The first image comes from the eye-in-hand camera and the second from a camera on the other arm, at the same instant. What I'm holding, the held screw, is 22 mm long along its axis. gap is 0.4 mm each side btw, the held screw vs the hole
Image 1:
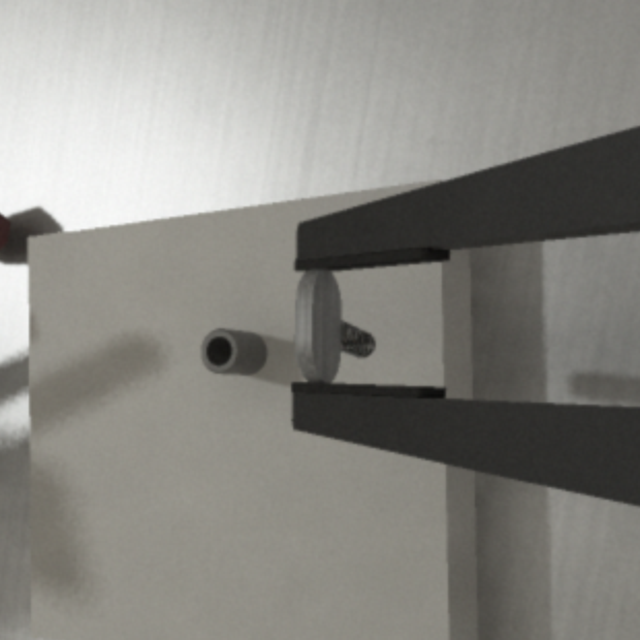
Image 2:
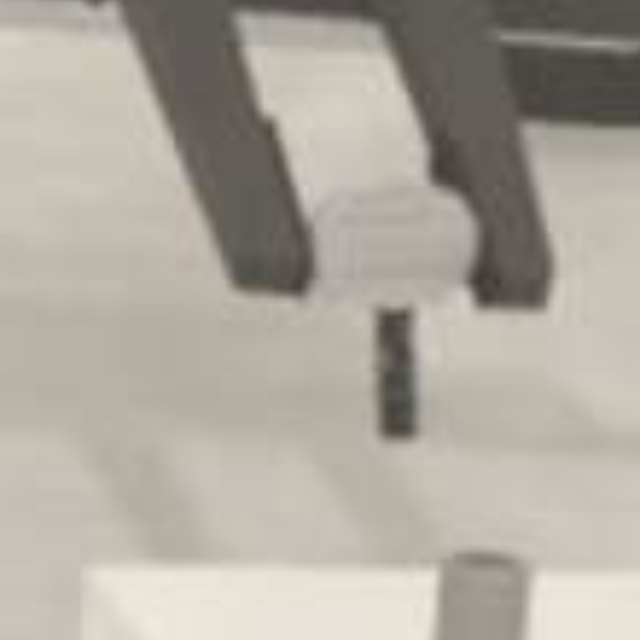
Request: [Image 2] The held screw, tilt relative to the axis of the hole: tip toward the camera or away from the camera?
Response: toward
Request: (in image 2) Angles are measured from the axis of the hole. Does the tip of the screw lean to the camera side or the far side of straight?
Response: It leans to the camera side, by 2°.
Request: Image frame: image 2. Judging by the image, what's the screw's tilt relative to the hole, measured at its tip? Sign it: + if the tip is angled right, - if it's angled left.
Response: 6°
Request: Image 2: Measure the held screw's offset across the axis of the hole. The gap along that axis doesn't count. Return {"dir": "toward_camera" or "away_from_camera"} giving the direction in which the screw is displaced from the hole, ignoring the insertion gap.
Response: {"dir": "away_from_camera"}
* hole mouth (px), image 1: [219, 351]
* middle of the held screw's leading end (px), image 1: [362, 345]
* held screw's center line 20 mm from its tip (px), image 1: [308, 322]
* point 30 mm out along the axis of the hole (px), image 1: [107, 341]
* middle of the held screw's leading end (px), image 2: [398, 440]
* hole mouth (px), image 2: [486, 560]
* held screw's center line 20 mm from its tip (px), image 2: [390, 207]
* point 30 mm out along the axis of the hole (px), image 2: [518, 178]
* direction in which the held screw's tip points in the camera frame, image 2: [0.04, 1.00, 0.06]
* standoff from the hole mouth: 3.9 mm
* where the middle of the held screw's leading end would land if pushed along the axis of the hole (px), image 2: [394, 484]
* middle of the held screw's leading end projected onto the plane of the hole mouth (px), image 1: [373, 346]
